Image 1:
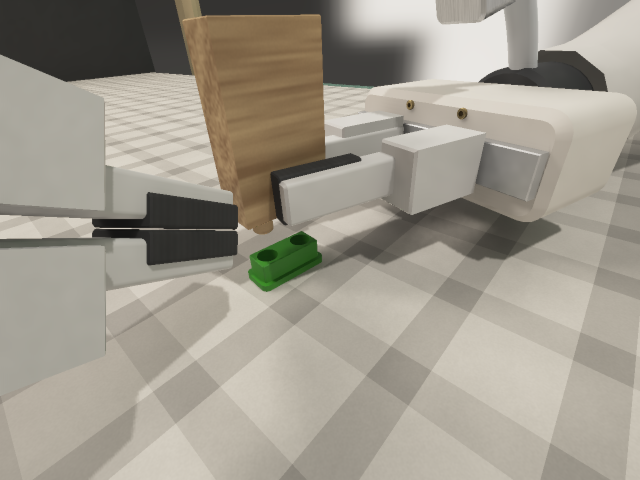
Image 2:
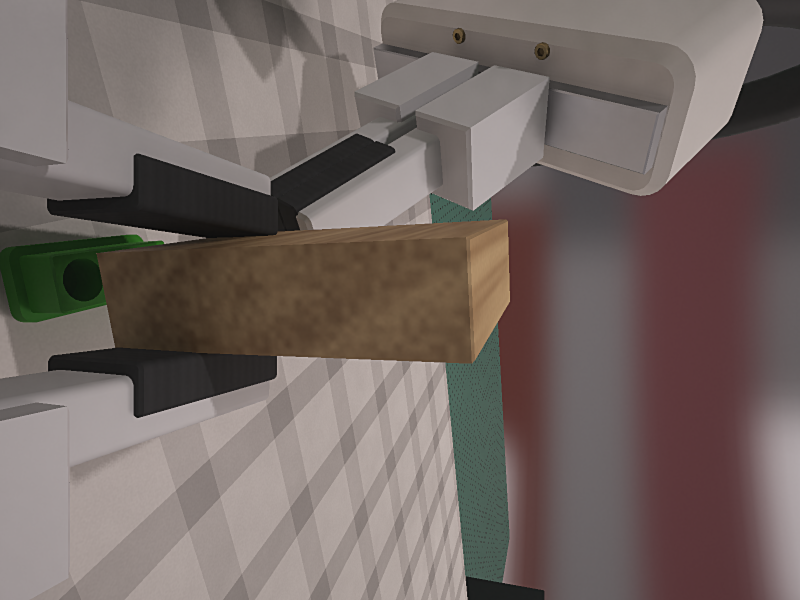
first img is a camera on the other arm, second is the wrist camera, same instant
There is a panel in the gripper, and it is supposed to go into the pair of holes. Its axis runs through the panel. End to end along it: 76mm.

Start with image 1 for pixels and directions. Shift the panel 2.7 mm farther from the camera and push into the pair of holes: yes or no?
No. That move goes the wrong way. Shift the panel 2.7 mm closer to the camera. Then guide it straight in.
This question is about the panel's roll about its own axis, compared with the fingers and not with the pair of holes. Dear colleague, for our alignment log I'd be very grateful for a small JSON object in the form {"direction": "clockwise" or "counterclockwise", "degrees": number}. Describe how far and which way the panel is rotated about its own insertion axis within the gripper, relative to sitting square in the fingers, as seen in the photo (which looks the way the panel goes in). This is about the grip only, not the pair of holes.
{"direction": "counterclockwise", "degrees": 11}
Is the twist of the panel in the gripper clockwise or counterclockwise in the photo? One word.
counterclockwise
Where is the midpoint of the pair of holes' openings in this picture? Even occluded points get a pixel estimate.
(284, 247)
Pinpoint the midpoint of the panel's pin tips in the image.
(280, 222)
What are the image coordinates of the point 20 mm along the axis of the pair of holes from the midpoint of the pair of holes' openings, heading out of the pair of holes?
(279, 208)
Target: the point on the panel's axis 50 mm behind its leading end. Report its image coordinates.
(265, 103)
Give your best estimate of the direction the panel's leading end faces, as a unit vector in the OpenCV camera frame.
[0.04, 0.84, 0.55]
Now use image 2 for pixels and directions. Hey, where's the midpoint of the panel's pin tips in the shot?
(156, 283)
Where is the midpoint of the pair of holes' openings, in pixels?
(119, 273)
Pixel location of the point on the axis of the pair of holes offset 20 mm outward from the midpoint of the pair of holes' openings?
(188, 271)
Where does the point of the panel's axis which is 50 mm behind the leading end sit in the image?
(359, 279)
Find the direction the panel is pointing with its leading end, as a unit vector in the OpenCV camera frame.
[-0.95, 0.00, 0.32]
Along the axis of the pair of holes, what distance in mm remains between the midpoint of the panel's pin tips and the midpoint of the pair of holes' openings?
11.8 mm
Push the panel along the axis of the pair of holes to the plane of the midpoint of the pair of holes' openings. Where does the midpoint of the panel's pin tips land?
(116, 283)
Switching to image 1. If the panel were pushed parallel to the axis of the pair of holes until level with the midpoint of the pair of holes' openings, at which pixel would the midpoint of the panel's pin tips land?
(283, 244)
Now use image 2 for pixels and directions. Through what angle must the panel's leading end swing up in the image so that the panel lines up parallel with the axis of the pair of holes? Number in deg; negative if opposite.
0
